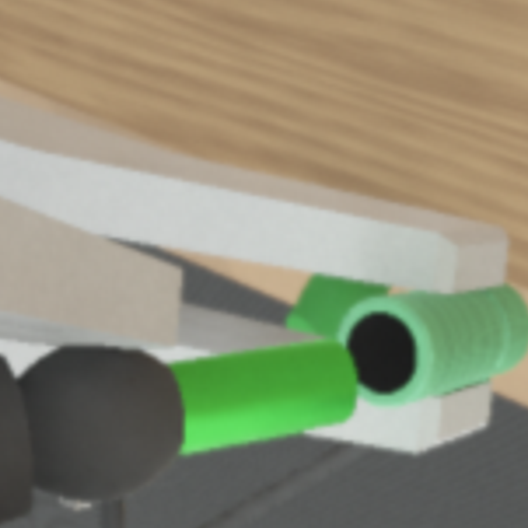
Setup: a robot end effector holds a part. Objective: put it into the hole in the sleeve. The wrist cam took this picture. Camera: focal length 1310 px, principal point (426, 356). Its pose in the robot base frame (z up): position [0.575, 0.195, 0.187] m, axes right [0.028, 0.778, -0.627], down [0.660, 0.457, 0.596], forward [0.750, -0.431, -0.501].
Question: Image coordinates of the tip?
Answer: (338, 380)
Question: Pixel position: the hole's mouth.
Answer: (381, 353)
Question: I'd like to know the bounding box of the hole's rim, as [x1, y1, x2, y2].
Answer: [345, 310, 418, 395]
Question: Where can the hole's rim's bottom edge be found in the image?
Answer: (392, 394)
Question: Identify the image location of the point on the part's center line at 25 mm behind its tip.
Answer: (41, 429)
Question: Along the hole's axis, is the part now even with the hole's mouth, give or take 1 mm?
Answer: no
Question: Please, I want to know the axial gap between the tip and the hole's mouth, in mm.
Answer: 12.1 mm
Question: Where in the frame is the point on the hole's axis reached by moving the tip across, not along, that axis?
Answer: (309, 371)
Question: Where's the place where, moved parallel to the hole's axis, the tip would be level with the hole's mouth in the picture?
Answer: (409, 361)
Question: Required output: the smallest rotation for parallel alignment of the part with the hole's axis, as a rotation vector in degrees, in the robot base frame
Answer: [-23, -16, -15]
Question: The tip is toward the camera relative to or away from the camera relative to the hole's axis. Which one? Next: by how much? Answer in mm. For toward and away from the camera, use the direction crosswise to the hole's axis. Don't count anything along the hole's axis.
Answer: toward, 2.7 mm
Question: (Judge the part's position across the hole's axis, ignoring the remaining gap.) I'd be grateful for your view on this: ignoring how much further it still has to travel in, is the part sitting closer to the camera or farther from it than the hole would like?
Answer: closer
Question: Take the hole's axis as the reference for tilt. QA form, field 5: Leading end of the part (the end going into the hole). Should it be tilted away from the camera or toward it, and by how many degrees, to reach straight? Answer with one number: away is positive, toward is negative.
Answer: 31°
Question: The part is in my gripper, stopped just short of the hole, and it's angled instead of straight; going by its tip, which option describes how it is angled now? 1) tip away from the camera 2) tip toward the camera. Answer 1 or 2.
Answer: 2
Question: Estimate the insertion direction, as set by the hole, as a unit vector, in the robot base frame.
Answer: [0.58, -0.06, -0.81]
